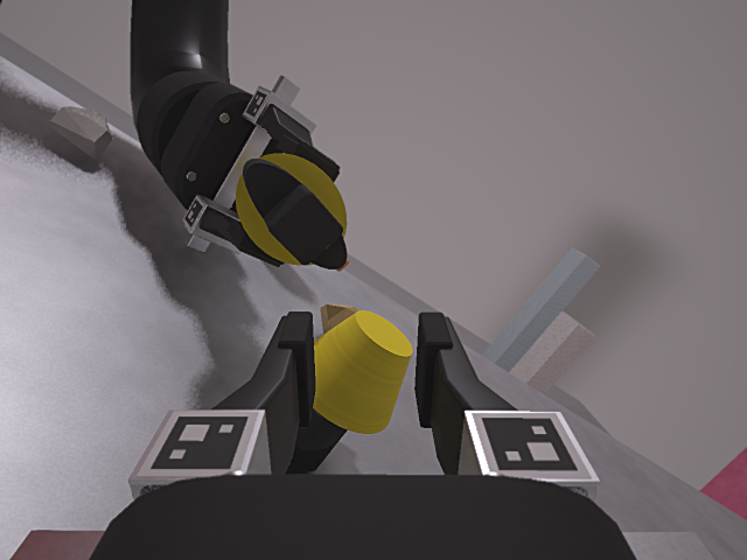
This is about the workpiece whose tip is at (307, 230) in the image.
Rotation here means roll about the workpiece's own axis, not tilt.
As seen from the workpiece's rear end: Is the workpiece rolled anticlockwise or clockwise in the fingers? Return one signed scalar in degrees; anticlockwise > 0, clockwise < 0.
16
